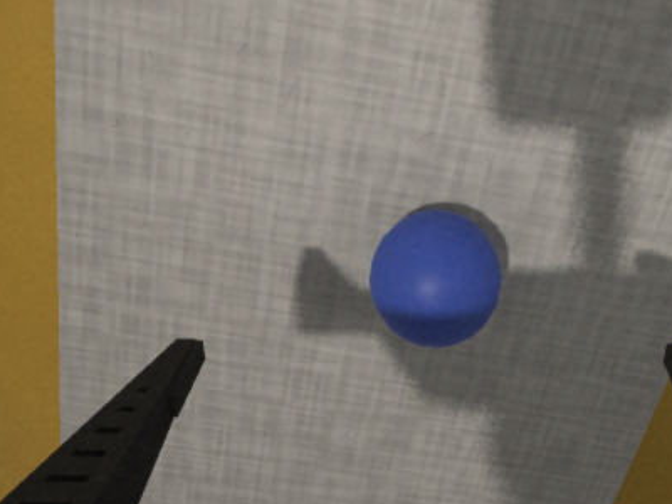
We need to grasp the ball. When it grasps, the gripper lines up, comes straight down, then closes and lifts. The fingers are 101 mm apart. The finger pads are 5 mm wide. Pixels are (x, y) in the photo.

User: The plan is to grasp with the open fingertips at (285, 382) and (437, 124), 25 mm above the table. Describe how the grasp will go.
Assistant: The fingers miss it, and close on air.
